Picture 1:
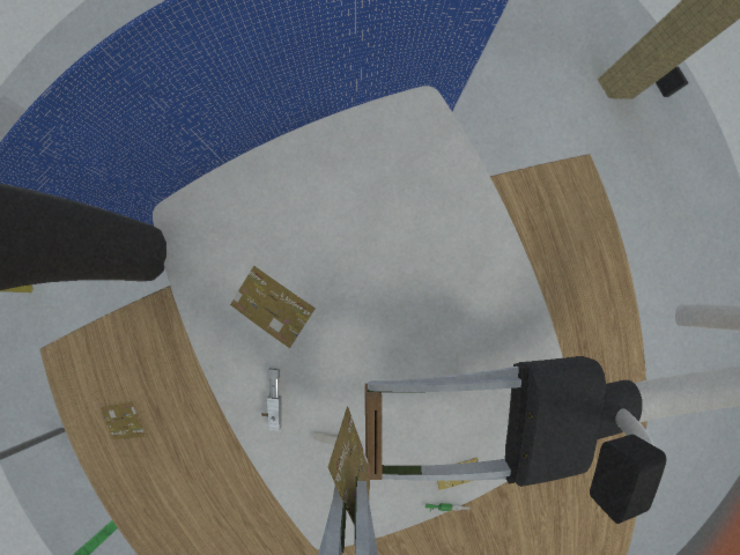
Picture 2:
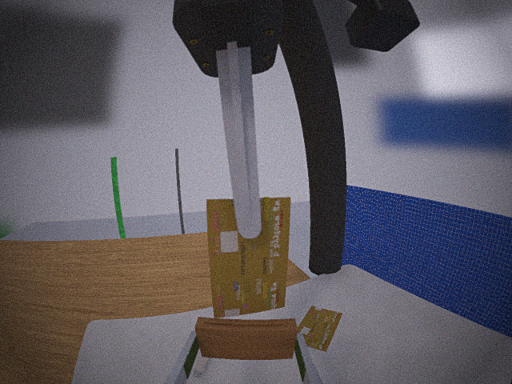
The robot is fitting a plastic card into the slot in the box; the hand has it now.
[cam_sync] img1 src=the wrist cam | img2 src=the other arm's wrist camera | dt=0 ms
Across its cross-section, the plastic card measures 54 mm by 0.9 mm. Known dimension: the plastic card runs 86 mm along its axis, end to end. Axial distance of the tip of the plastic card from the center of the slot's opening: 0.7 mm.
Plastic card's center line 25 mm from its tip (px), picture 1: (356,454)
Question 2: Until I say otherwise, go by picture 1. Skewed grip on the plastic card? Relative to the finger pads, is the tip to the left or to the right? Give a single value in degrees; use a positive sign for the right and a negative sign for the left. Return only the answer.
2.8
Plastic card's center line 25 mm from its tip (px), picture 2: (250,285)
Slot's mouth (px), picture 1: (375,444)
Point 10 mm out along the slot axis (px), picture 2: (242,314)
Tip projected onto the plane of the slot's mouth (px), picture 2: (250,314)
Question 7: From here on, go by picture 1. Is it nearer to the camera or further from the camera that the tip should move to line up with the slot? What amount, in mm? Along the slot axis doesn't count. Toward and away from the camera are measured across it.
5 mm further
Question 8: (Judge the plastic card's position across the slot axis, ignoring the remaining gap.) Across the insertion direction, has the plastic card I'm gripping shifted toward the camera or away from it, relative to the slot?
It has shifted toward the camera.
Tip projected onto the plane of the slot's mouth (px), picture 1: (359,438)
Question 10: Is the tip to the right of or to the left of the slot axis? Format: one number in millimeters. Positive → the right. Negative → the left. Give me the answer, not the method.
-12
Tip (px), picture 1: (359,438)
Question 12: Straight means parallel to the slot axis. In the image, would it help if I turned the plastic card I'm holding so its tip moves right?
No
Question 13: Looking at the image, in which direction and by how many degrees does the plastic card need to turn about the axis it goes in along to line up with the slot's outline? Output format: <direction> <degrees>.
clockwise 16.7
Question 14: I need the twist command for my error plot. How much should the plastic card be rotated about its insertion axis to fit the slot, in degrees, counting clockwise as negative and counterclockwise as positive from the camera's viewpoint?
-16.7°
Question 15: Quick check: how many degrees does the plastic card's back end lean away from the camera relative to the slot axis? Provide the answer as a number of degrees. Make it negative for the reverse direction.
-0.5
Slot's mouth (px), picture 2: (243,324)
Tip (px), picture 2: (250,313)
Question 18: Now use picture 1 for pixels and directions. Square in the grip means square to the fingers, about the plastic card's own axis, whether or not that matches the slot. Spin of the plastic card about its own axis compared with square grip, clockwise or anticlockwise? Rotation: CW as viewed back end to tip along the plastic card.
Anticlockwise
